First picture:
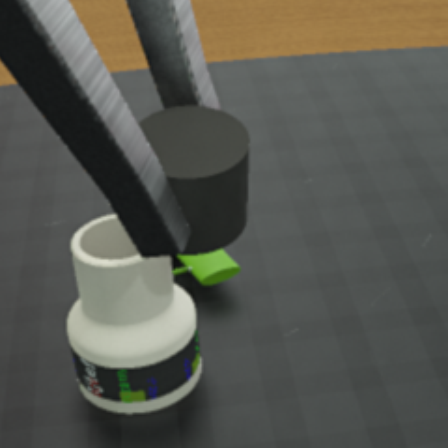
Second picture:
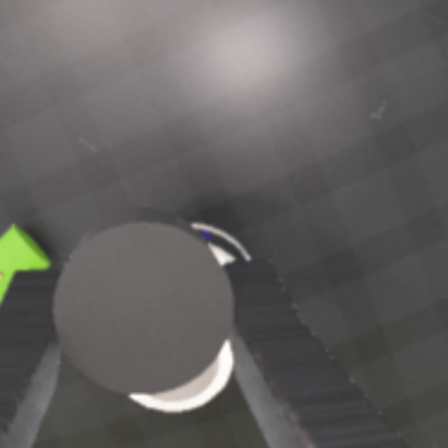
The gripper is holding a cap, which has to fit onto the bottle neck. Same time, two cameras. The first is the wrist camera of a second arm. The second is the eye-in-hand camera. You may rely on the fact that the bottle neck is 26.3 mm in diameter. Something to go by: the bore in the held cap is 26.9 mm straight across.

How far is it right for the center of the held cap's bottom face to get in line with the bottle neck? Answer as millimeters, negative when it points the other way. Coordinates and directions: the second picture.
10.8
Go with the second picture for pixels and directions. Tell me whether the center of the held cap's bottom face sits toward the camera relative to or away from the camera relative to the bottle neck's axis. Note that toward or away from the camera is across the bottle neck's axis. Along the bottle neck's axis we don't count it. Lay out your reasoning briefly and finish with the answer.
The second picture: leading end at [142, 280], bottle neck at [170, 358]
The first picture: leading end at [190, 217], bottle neck at [118, 237]
Let g be the gap along the axis, d the offset away from the second picture's camera, and s the offset to the right in the second picture
s ≈ -10.8 mm
In the second picture it looks -13.4 mm out along the axis: 0.43 g + 0.9 d + 0.07 s = -13.4
In the first picture it looks 2.5 mm out along the axis: 0.85 g + 0.37 d - 0.36 s = 2.5
Solving: g = 5.7 mm, d = -16.8 mm
Answer: Toward
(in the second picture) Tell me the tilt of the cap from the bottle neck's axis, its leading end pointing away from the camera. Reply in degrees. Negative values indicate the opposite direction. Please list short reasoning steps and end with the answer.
Leading end at [142, 280]
20 mm back along its center line: [143, 304]
If it were straight, that would be at [124, 316]
The difference has a component of 17.1 px toward the camera
At about 5.36 px/mm, that's 17.1 / 5.36 = 3.2 mm
Its rear end leans asin(3.2 / 20) = 9° that way, so its leading end points away from the camera
Answer: 9
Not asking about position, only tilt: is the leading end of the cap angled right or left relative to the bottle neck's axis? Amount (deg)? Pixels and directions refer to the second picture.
Left, 6°
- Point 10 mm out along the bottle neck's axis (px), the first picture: [114, 205]
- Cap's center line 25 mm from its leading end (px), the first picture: [189, 140]
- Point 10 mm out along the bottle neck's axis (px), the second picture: [164, 378]
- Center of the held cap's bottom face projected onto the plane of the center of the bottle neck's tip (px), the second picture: [146, 272]
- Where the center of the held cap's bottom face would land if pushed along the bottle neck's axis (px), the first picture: [192, 235]
